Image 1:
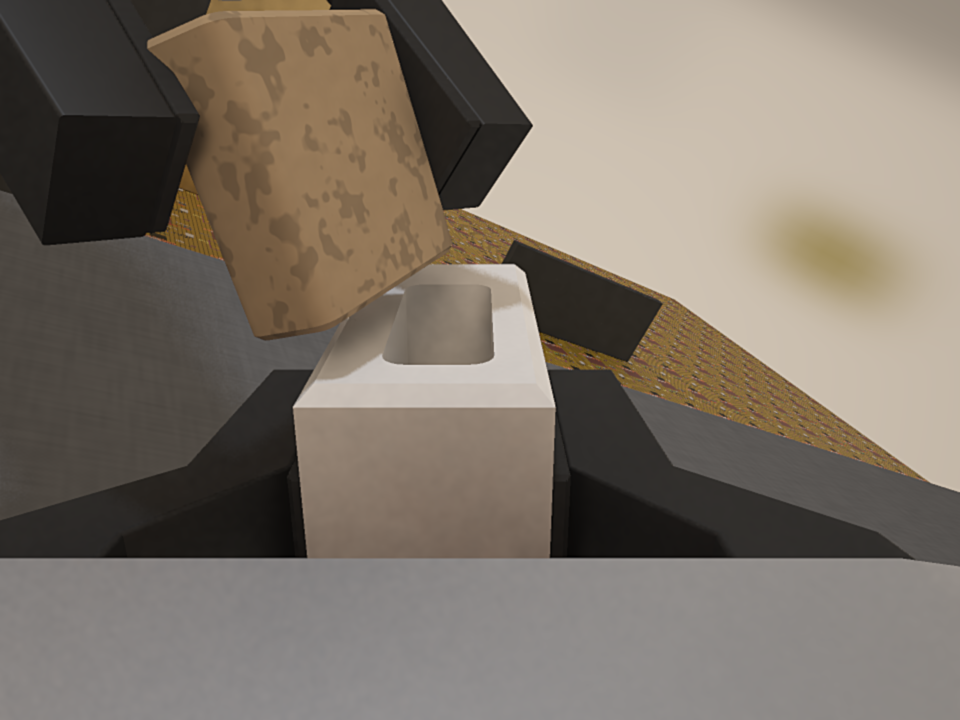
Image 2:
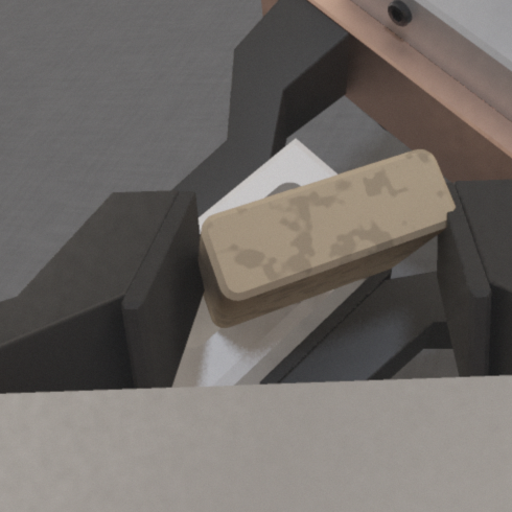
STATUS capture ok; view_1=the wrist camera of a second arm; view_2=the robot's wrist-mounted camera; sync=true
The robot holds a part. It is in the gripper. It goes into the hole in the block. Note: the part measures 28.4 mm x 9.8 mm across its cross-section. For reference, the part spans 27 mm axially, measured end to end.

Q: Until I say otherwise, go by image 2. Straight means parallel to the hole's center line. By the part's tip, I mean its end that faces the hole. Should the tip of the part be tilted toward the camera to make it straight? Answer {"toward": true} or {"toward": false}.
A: {"toward": true}
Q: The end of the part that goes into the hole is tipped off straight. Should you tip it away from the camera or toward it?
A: toward
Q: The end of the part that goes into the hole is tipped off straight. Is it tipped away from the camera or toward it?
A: away
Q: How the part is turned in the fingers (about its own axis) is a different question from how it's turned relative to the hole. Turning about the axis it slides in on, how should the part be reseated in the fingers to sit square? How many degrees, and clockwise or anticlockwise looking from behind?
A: 20 degrees clockwise
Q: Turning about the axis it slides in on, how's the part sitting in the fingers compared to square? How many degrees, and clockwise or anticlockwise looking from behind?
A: 20 degrees anticlockwise
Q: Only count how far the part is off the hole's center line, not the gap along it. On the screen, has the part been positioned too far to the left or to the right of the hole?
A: It has been positioned too far to the right.
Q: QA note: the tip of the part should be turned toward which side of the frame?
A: Right
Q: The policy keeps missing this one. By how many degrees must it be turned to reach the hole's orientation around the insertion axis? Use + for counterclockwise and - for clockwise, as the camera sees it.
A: 23°
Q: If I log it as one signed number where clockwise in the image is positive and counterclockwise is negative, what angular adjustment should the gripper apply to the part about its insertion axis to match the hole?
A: -23°
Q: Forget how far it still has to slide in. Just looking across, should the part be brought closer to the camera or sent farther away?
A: farther away
